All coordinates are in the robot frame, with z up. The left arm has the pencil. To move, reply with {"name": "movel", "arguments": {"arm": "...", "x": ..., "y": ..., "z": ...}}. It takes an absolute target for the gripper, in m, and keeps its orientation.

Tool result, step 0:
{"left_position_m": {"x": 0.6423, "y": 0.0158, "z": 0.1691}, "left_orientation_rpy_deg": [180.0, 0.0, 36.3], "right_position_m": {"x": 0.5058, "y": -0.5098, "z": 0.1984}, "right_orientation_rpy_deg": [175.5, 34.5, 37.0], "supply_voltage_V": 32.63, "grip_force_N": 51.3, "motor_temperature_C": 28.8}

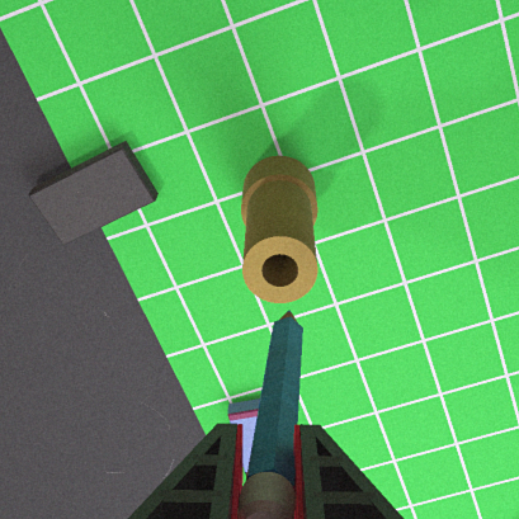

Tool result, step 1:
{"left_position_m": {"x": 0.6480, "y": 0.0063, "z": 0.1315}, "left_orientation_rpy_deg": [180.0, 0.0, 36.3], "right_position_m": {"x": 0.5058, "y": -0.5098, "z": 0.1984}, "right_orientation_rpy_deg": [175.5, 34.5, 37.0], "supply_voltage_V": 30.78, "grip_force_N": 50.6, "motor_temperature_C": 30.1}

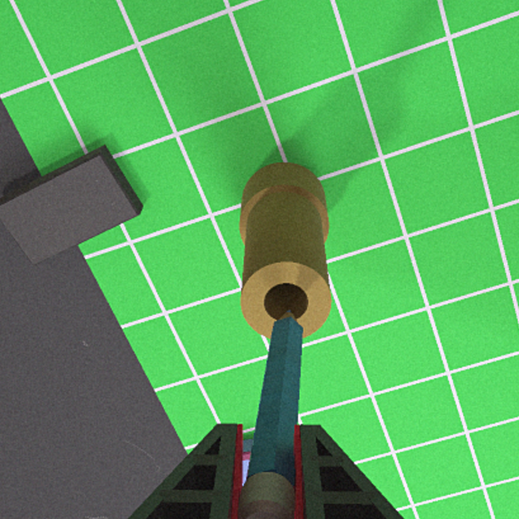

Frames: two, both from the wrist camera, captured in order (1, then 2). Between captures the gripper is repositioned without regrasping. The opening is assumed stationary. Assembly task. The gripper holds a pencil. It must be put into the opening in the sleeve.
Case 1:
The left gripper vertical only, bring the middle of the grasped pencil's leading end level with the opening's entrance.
{"name": "movel", "arguments": {"arm": "left", "x": 0.6480, "y": 0.0063, "z": 0.1290}}
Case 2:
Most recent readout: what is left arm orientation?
[180.0, 0.0, 36.3]
